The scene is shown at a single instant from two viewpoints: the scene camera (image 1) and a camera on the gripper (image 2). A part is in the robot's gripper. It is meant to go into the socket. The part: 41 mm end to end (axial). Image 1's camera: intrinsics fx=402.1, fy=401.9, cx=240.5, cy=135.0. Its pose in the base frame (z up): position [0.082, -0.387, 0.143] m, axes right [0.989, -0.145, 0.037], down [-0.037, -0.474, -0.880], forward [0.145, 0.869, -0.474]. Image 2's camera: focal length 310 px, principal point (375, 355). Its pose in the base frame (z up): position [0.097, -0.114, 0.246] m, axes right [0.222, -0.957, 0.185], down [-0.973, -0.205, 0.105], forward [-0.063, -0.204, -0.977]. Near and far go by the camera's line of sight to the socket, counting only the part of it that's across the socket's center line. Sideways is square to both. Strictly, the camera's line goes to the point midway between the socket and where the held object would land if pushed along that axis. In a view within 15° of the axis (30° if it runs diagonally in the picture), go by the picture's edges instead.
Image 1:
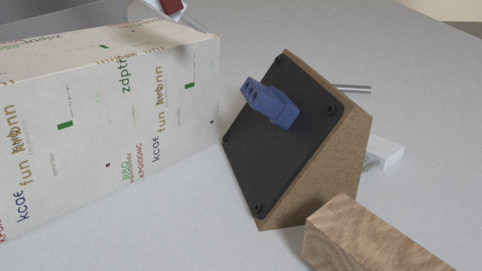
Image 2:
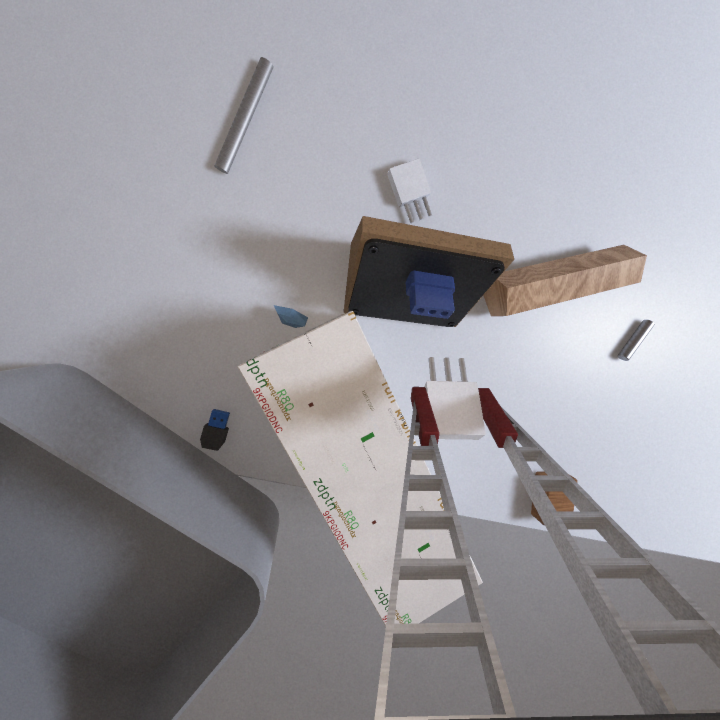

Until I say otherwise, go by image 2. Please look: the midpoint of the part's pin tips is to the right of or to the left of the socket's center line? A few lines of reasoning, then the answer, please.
Leading end at (446, 358), socket at (432, 312)
Gap along the axis ≈ 40.0 mm
Pushed straight in, it lands at (439, 297)
Its miss has a component of 8.6 px to the right
Scale that way ≈ 1.68 px/mm
Offset = 8.6 / 1.68 = 5.1 mm
So: right
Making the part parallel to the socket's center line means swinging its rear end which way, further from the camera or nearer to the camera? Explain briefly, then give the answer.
If it were straight, the part would be seen about 65° from end-on
It's seen about 62° from end-on
Its rear end leans 65 - 62 = 3° nearer to the camera, so its leading end points further from the camera
So: further
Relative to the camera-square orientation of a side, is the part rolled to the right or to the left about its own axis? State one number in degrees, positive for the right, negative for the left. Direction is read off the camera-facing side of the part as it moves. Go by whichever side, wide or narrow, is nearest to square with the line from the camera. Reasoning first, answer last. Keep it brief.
Across its leading end, its midline runs from (428, 358) to (464, 359)
Square to the camera, that would run from (428, 360) to (464, 356)
So it's rolled about 17° to the right
So: +17
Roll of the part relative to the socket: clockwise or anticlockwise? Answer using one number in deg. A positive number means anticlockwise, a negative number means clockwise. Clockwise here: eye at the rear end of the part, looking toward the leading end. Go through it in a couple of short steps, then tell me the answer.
Across its leading end, its midline runs from (428, 358) to (464, 359)
Matched to the socket, that would run from (429, 356) to (462, 360)
So it's rolled about 10° anticlockwise
So: +10
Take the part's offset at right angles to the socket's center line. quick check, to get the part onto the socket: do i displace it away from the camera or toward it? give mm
away from the camera, 14.6 mm
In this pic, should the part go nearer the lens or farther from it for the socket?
Farther
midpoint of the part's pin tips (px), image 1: (202, 29)
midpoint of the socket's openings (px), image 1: (249, 91)
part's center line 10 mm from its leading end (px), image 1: (186, 18)
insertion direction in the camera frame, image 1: [0.80, 0.39, 0.45]
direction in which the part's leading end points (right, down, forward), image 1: [0.78, 0.44, 0.45]
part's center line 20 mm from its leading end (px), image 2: (450, 394)
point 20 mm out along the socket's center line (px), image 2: (435, 340)
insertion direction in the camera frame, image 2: [0.00, -0.90, 0.45]
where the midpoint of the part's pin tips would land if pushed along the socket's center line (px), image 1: (264, 66)
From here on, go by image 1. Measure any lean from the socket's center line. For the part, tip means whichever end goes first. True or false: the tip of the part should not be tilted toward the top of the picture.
False
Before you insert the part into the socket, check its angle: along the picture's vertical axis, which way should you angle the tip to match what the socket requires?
Up
